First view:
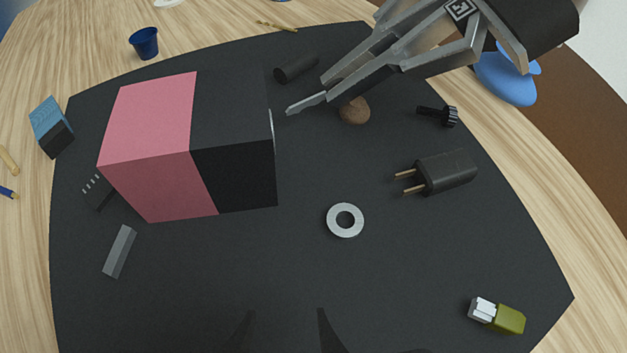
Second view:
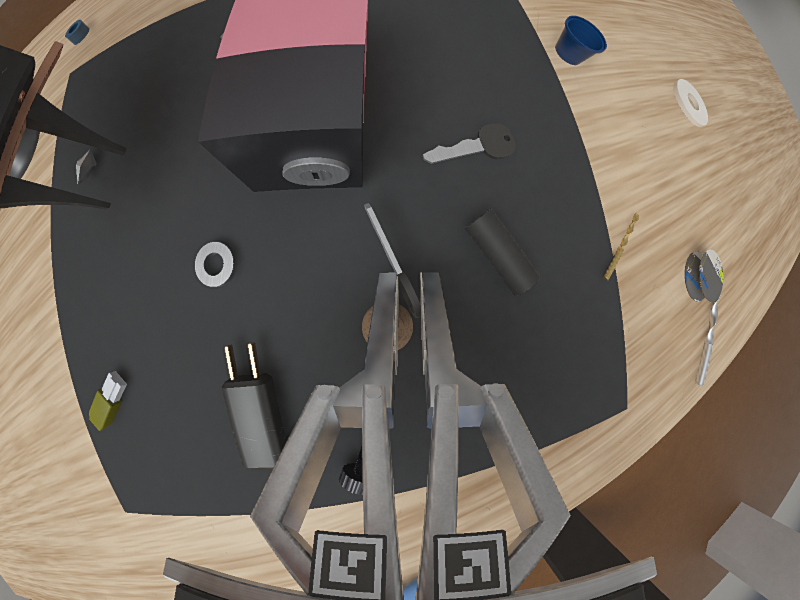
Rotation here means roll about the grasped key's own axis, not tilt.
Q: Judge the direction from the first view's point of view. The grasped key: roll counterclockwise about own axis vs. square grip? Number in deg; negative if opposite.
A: 7
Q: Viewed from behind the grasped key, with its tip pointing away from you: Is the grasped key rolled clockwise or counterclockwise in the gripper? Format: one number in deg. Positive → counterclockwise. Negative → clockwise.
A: -7
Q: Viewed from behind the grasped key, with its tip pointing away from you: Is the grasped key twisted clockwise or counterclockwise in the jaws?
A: Clockwise
